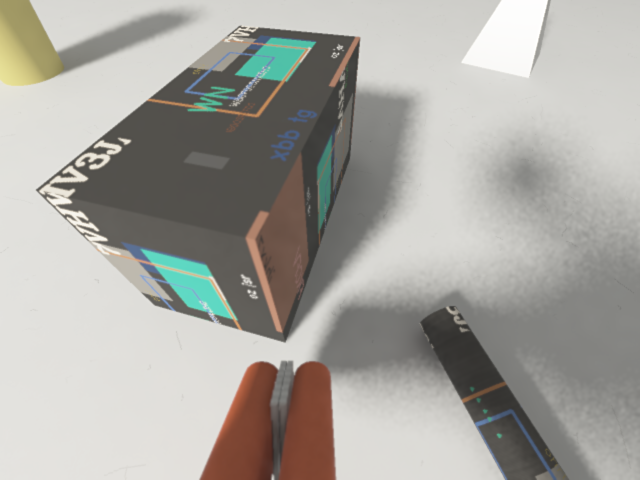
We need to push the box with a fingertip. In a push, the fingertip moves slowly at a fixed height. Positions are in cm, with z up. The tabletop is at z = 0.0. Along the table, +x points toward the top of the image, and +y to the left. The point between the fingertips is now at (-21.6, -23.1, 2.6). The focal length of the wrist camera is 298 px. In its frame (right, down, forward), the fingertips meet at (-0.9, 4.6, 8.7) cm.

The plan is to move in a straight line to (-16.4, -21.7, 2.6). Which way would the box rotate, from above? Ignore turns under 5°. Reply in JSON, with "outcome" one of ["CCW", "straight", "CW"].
{"outcome": "straight"}

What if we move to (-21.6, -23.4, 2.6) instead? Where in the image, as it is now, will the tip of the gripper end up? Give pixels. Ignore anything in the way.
(300, 396)
